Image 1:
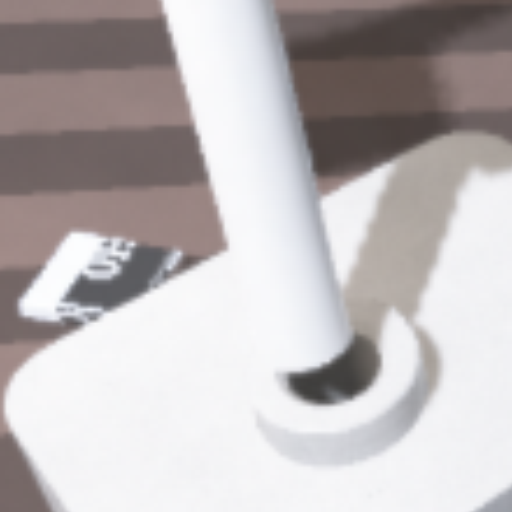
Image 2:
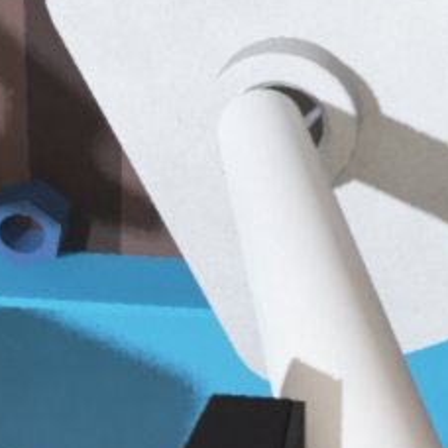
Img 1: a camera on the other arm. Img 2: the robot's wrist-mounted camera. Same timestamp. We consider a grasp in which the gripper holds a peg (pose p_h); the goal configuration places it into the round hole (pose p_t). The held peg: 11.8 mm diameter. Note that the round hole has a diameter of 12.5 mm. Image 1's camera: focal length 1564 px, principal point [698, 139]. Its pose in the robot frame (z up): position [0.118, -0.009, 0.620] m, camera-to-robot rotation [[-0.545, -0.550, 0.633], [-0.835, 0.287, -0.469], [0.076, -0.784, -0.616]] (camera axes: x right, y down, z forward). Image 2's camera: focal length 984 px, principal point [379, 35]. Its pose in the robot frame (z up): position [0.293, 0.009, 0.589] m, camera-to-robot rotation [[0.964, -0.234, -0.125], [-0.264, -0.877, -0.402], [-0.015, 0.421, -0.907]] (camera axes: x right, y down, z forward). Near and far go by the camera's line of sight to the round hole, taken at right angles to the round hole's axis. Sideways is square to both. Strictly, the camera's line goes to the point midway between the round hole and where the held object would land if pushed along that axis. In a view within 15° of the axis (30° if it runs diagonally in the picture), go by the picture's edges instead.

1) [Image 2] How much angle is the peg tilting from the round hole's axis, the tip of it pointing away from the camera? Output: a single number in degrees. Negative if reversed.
7
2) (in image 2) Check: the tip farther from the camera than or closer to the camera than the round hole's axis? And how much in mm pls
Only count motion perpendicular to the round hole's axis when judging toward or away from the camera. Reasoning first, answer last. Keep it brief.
Image 2: tip at [260, 126], round hole at [279, 128]
Image 1: tip at [306, 349], round hole at [332, 361]
Let g be the gap along the axis, d the offset away from image 2's camera, and s the offset to the right in image 2
s ≈ -2.6 mm
In image 2 it looks 0.6 mm out along the axis: 0.44 g + 0.9 d + 0.02 s = 0.6
In image 1 it looks 2.3 mm out along the axis: 0.66 g - 0.31 d + 0.68 s = 2.3
Solving: g = 5.3 mm, d = -1.9 mm
=> 1.9 mm closer
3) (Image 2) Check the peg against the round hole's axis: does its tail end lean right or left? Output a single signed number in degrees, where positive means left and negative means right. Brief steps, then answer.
Tip at [260, 126]
50 mm back along its center line: [329, 344]
If it were straight, that would be at [163, 354]
The difference has a component of 149.8 px right
At about 10.98 px/mm, that's 149.8 / 10.98 = 13.6 mm
Its tail end leans asin(13.6 / 50) = 16° that way, so its tip points left
=> -16
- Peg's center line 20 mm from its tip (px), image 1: [272, 213]
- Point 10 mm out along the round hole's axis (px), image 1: [319, 310]
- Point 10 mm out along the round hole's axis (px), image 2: [267, 159]
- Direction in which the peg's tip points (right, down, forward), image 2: [-0.24, -0.31, 0.92]
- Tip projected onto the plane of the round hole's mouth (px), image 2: [266, 111]
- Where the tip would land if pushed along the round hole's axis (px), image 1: [313, 375]
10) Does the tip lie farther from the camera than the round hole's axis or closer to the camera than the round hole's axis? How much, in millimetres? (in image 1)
1.6 mm closer
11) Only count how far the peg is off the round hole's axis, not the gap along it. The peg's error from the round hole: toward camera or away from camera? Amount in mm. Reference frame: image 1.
Toward camera, 1.6 mm.
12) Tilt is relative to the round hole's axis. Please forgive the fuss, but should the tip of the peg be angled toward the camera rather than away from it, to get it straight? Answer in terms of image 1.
No
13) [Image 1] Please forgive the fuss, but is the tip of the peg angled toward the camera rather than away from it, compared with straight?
Yes
